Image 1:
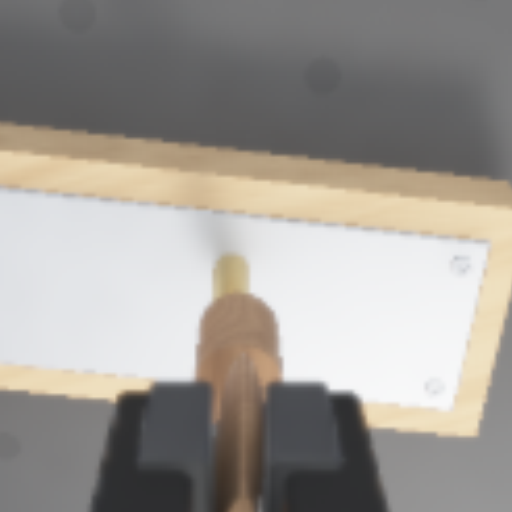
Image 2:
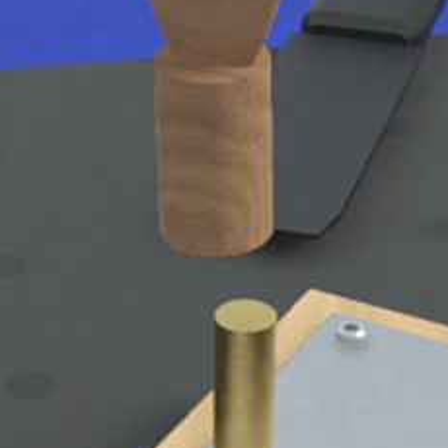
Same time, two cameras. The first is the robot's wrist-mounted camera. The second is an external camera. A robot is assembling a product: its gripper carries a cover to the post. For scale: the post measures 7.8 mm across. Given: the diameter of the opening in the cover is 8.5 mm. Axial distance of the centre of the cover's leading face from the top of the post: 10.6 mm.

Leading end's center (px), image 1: (238, 330)
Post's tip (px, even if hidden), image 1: (230, 330)
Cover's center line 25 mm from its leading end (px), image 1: (238, 390)
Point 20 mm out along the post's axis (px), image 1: (229, 378)
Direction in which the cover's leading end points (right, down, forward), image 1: [0.00, -0.43, 0.90]
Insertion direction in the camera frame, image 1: [0.00, -0.46, 0.89]
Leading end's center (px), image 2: (216, 230)
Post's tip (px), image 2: (245, 315)
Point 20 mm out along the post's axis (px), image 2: (248, 177)
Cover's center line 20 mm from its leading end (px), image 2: (212, 87)
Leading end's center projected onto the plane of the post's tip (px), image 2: (215, 302)
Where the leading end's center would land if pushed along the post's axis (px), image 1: (238, 307)
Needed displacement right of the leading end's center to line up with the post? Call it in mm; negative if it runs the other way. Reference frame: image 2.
4
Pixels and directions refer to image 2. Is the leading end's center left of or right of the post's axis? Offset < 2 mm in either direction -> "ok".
Left
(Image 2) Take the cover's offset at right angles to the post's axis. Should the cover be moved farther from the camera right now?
No
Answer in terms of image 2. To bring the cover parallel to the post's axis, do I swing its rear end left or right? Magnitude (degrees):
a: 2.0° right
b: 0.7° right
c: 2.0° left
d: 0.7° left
a
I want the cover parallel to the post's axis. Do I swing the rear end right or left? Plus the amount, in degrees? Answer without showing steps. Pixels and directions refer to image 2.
2.0° right
